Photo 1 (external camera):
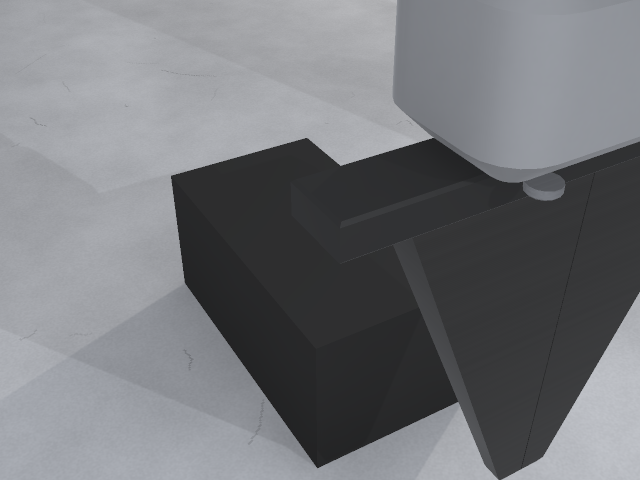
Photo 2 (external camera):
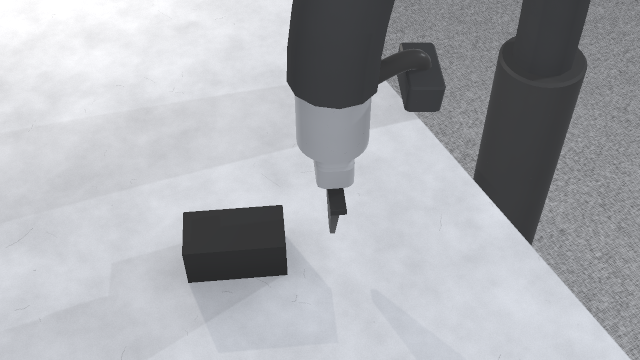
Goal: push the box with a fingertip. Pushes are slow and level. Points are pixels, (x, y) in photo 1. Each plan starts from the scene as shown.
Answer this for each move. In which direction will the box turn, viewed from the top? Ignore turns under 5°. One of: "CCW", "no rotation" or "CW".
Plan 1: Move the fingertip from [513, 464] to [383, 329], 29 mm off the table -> no rotation
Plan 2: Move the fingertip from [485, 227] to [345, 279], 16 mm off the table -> no rotation
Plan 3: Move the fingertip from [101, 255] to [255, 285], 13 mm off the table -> CW
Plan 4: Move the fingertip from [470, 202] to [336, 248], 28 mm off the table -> no rotation
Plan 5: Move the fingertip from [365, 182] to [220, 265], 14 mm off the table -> CCW
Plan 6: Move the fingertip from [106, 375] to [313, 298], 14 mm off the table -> no rotation
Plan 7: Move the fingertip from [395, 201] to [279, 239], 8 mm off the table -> CCW
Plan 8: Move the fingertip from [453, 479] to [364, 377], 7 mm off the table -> no rotation
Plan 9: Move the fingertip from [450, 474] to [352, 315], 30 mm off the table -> no rotation
